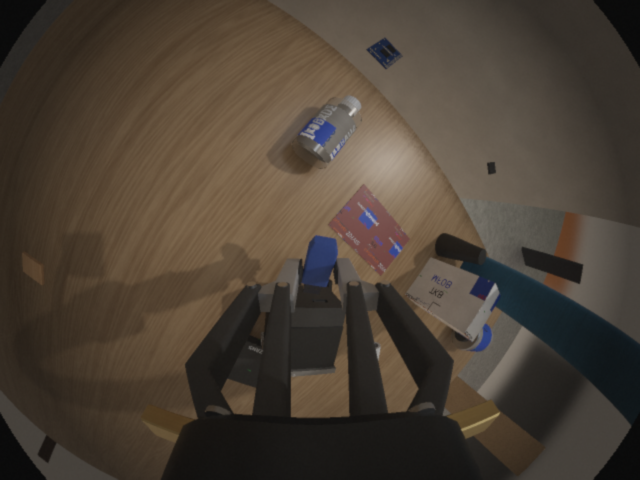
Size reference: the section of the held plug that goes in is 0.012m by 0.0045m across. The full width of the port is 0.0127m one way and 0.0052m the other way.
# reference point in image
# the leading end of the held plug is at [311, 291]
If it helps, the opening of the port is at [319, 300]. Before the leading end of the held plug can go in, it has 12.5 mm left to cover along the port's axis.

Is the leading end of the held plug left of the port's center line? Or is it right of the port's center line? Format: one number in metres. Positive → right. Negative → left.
-0.008
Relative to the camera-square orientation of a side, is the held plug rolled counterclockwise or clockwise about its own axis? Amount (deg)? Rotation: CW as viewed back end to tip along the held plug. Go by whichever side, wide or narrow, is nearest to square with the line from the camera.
Unclear from this view: somewhere between 3° clockwise and 25° counterclockwise. I'd look again from closer, or from another side.
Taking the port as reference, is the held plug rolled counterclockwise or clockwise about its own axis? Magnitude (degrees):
Unclear from this view: somewhere between 22° clockwise and 6° counterclockwise. A closer look or another angle would help.
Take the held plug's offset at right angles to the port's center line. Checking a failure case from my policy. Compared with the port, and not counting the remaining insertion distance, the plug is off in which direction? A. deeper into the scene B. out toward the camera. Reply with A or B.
B
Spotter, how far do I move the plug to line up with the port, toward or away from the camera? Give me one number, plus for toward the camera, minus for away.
-14 mm
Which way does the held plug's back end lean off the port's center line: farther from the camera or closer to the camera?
Closer
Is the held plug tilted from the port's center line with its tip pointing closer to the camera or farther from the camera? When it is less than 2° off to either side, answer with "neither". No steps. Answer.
Farther
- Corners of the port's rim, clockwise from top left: [311, 299], [326, 299], [328, 302], [313, 302]
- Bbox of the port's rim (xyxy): [311, 299, 328, 302]
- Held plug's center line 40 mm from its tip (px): [322, 250]
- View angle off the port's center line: 66°
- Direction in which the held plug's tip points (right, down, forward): [-0.20, 0.76, 0.62]
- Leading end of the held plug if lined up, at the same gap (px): [322, 286]
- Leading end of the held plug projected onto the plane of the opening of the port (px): [308, 306]
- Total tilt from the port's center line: 30°
